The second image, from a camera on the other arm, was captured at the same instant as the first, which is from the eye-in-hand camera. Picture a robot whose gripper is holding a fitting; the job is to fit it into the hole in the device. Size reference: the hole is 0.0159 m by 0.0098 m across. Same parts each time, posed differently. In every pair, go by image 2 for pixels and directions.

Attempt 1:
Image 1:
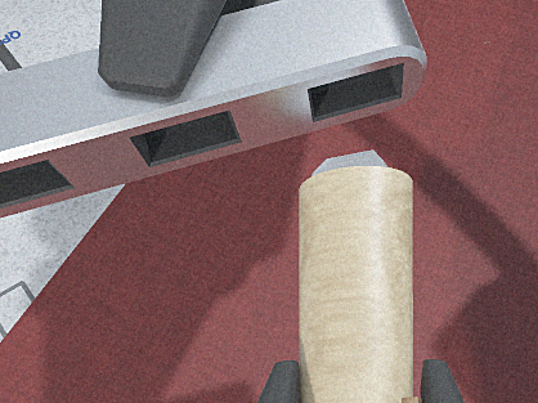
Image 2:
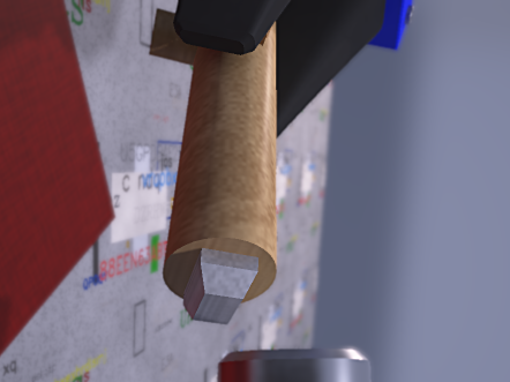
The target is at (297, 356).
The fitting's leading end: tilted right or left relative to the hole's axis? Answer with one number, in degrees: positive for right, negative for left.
-2

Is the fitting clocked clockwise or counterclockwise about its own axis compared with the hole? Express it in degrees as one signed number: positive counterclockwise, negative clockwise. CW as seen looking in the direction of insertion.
20

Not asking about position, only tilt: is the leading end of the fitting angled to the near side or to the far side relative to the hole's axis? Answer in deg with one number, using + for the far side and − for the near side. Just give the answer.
-17
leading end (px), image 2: (216, 310)
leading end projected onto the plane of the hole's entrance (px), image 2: (216, 358)

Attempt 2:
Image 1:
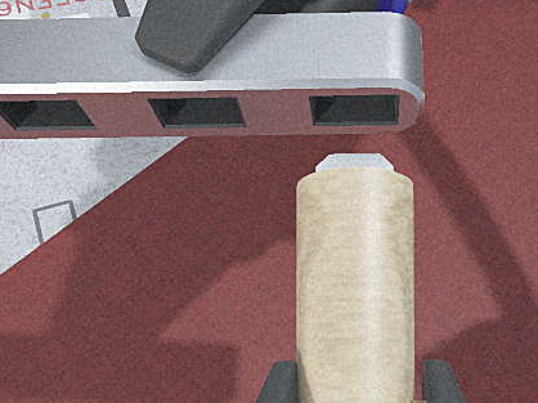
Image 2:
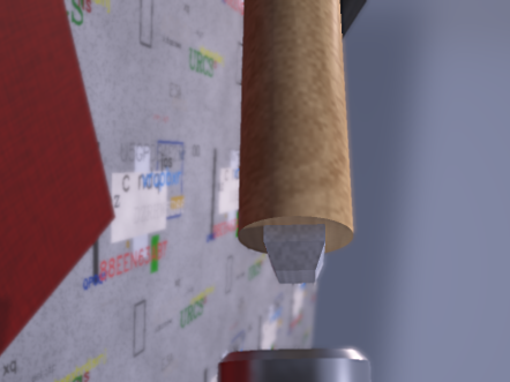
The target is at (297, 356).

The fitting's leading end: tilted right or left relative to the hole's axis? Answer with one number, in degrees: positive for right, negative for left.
0

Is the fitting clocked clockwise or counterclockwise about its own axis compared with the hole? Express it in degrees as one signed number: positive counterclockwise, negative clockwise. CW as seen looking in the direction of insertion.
0

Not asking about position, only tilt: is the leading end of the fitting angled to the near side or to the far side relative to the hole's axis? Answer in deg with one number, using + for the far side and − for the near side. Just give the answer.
0
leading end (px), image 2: (296, 277)
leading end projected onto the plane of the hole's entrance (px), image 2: (297, 356)

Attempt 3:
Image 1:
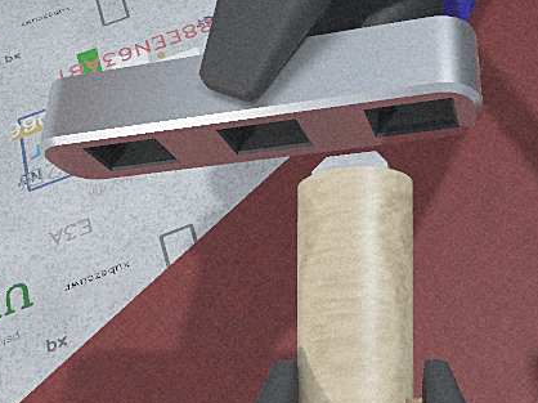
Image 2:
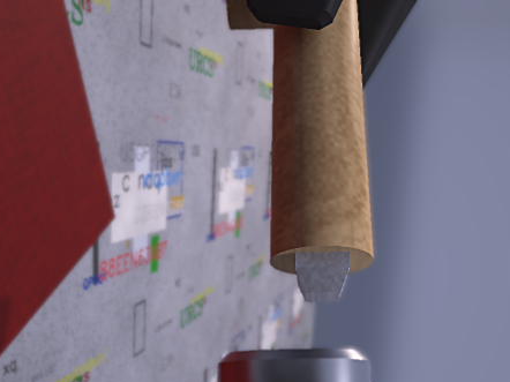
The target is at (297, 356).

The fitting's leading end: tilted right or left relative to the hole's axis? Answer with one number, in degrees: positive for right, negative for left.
0

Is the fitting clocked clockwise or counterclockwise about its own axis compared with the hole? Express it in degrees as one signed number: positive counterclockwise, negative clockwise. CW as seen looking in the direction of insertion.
0

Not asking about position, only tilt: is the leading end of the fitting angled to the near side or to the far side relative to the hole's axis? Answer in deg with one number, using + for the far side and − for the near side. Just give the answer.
0
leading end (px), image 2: (322, 297)
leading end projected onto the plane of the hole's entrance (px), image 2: (323, 360)

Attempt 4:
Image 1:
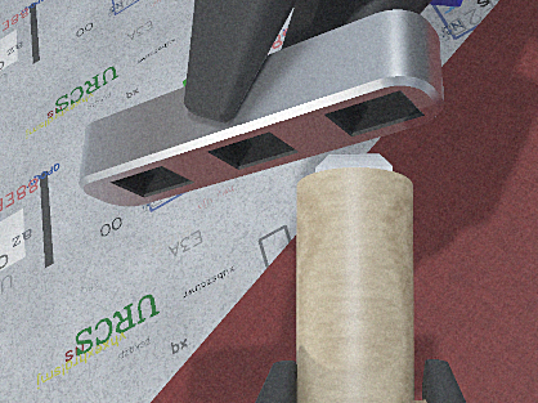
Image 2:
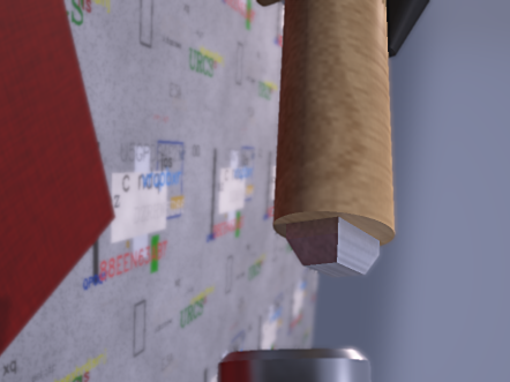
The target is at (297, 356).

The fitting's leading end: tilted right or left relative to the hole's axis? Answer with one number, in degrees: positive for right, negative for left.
-2

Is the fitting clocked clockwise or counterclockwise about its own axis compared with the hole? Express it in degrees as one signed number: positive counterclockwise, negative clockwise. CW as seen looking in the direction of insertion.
-28

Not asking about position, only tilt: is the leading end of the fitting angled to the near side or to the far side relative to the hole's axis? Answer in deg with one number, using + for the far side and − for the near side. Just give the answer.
0
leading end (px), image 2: (334, 270)
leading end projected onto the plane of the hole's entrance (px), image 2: (337, 356)

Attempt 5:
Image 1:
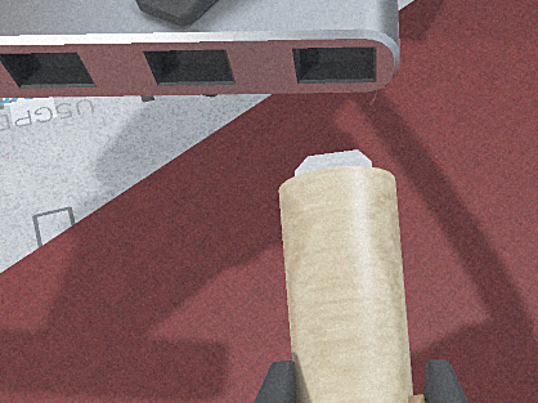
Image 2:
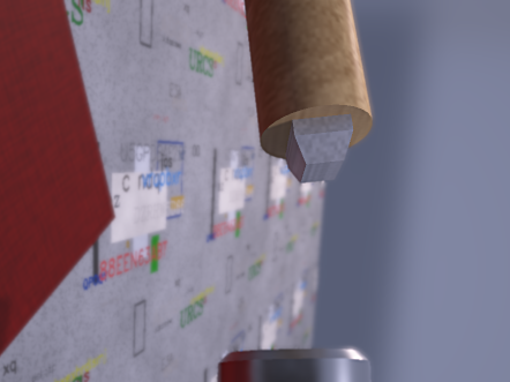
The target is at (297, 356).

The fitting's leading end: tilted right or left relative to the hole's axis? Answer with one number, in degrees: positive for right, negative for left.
7

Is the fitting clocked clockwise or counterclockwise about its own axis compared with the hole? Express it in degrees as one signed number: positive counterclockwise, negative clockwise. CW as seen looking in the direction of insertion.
6

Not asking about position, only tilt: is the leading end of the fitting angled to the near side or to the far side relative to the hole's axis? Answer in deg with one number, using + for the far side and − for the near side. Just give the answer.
5
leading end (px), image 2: (321, 172)
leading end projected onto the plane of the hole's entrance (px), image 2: (326, 355)
